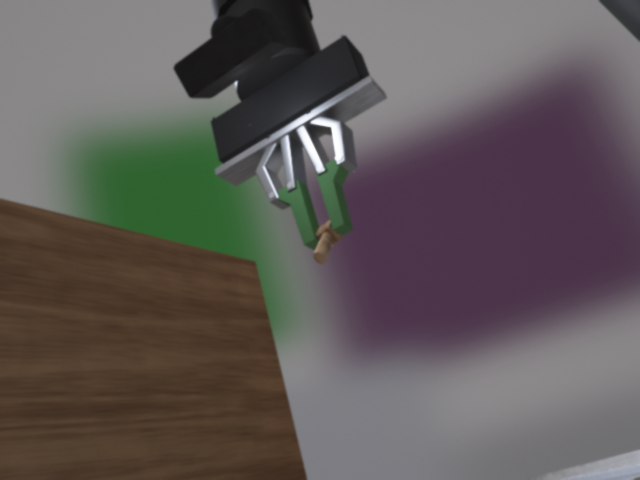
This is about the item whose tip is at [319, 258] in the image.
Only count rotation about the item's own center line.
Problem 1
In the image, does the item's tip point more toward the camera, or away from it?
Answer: toward
